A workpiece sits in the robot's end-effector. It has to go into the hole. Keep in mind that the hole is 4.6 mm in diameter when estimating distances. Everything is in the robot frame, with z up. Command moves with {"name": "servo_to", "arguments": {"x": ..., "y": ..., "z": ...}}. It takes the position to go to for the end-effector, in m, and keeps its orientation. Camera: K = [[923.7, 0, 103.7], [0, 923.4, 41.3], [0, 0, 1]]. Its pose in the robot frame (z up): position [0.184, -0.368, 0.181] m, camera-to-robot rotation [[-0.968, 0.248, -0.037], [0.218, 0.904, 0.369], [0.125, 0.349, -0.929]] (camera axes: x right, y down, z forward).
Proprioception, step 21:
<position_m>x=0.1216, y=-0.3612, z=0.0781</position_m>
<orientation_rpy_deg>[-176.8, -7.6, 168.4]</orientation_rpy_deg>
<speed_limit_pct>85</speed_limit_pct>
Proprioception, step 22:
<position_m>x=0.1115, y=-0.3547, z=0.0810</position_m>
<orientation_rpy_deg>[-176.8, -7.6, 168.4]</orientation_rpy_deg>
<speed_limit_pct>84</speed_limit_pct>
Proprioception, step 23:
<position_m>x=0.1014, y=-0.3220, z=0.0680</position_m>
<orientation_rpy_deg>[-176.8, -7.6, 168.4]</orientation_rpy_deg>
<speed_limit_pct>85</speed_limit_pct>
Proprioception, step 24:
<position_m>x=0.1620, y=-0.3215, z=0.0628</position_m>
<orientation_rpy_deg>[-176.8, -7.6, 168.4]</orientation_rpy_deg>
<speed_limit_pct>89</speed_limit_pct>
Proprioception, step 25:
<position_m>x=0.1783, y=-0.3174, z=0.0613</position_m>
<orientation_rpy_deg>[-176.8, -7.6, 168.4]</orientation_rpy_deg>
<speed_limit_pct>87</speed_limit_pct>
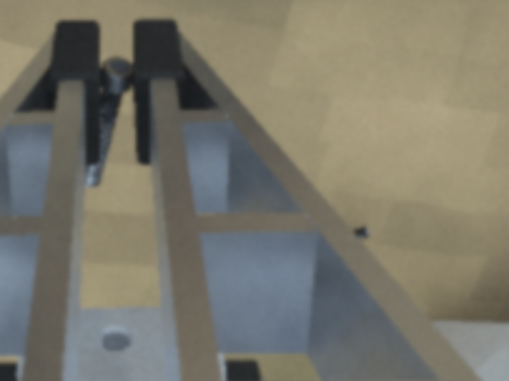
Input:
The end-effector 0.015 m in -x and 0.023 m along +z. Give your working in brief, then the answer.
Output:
Now at x=0.1783, y=-0.3174, z=0.0613
Move by x=-0.0150, y=0.0000, z=0.0230
x: 0.1783 - 0.0150 = 0.1633
y: -0.3174 + 0.0000 = -0.3174
z: 0.0613 + 0.0230 = 0.0843
Answer: {"name": "servo_to", "arguments": {"x": 0.1633, "y": -0.3174, "z": 0.0843}}

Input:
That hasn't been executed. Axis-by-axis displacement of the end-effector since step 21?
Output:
x=0.0567, y=0.0438, z=-0.0168
